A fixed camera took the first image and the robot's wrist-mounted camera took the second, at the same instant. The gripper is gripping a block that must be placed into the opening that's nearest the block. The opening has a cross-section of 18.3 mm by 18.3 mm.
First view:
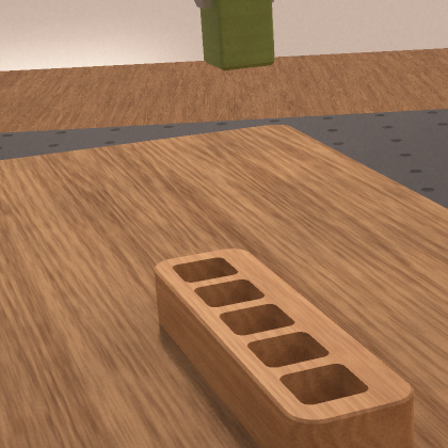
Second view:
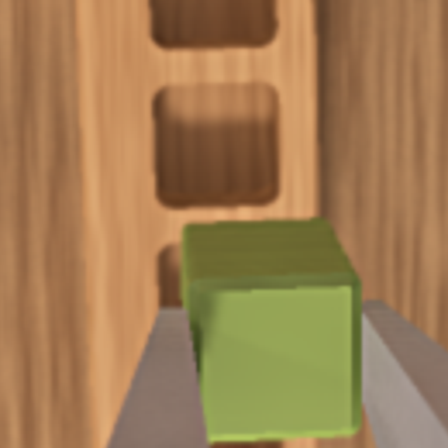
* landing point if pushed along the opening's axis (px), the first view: (254, 317)
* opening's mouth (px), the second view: (217, 146)
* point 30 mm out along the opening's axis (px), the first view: (250, 220)
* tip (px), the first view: (239, 64)
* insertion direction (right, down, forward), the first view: [0.04, 0.93, 0.37]
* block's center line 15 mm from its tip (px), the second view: (269, 334)
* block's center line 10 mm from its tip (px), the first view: (236, 25)
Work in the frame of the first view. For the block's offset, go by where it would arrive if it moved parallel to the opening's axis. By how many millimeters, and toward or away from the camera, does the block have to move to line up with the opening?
1.2 mm toward the camera.
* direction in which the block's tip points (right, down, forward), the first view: [0.04, 0.93, 0.37]
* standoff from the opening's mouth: 73.0 mm
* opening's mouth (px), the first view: (256, 319)
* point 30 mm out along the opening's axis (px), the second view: (229, 189)
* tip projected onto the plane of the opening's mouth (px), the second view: (218, 155)
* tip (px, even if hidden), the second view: (256, 291)
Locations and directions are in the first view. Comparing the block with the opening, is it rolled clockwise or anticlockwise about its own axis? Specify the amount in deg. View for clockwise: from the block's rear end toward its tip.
0°
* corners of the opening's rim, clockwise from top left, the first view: (216, 314), (273, 302), (297, 324), (237, 336)
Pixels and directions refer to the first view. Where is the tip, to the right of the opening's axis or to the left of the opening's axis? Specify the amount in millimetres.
left, 0.6 mm
